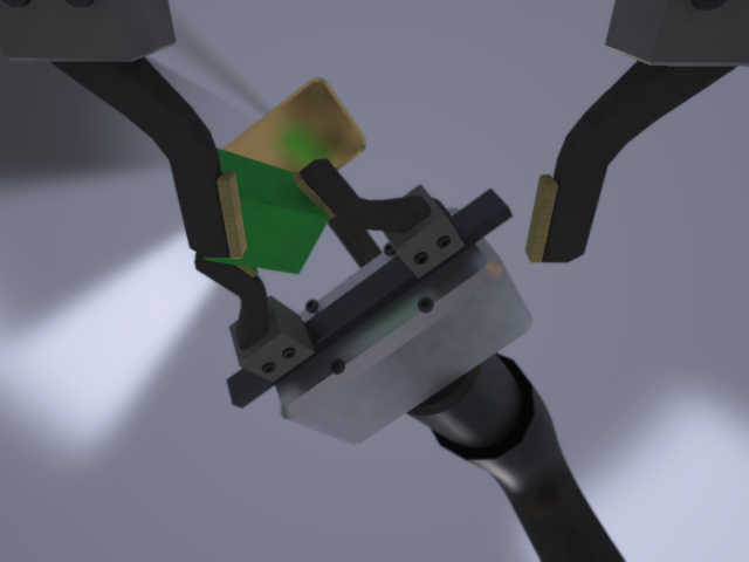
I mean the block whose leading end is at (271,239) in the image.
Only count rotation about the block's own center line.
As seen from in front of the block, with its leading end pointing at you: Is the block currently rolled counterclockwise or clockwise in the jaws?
counterclockwise
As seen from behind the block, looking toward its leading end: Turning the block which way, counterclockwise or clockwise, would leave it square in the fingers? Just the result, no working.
counterclockwise
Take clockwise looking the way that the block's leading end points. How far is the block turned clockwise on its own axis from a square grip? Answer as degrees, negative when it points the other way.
25
